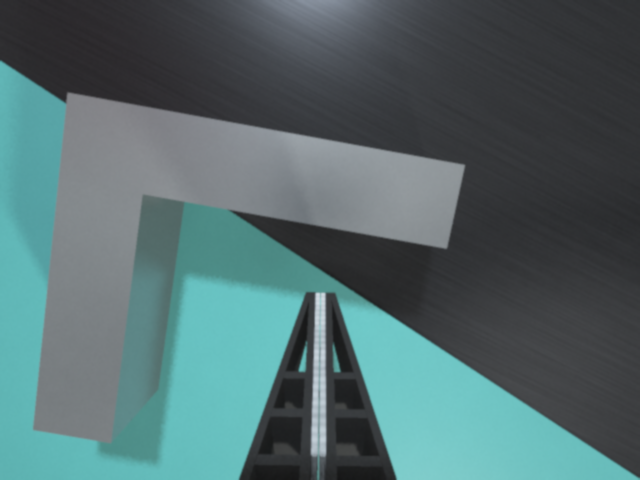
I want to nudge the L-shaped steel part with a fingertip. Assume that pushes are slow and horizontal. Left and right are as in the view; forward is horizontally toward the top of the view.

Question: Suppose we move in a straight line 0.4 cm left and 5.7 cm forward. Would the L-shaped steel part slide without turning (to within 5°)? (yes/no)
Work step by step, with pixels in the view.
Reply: The push goes from (320, 307) to (303, 83).
In the view, it goes mostly up.
The center of mass is at (205, 228).
The push's line passes right of the center of mass.
Pushing up, right of the center of mass, turns it counterclockwise.
Answer: no
